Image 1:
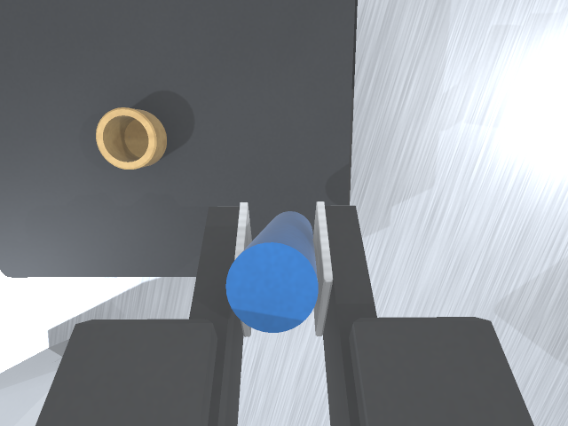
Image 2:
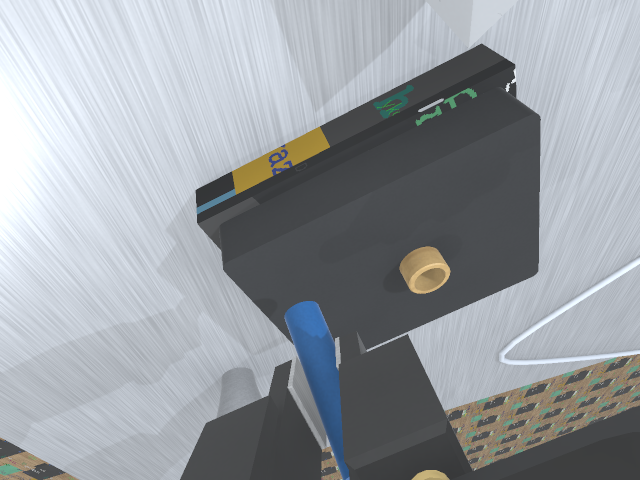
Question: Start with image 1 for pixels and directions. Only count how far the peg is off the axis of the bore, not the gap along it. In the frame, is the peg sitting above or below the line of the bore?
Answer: Below
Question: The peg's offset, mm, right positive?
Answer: 37.9 mm
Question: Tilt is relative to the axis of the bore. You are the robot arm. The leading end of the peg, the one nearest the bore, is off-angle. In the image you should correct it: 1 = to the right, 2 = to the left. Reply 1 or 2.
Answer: 2
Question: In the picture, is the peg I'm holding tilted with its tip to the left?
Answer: No
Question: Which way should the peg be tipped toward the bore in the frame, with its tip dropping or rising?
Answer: rising
